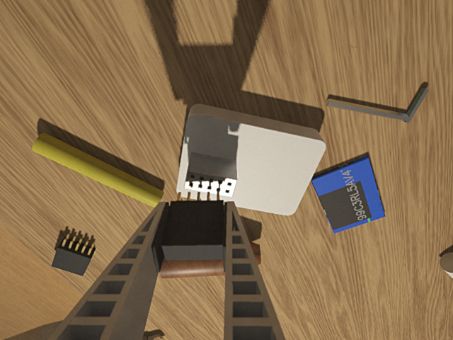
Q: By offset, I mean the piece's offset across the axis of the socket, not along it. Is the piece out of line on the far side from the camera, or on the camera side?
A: On the far side from the camera, 4.4 mm.

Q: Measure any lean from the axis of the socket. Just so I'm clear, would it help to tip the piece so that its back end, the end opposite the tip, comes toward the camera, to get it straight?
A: Yes

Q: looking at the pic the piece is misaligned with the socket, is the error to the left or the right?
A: to the left

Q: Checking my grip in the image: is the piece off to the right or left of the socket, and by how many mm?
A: Left, 5.0 mm

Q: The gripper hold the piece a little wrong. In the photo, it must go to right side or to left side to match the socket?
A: Right side

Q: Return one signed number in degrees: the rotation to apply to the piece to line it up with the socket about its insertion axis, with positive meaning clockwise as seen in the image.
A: 14

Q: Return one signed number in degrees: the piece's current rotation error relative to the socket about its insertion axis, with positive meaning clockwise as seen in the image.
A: -14

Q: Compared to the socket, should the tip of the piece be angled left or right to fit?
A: Right.
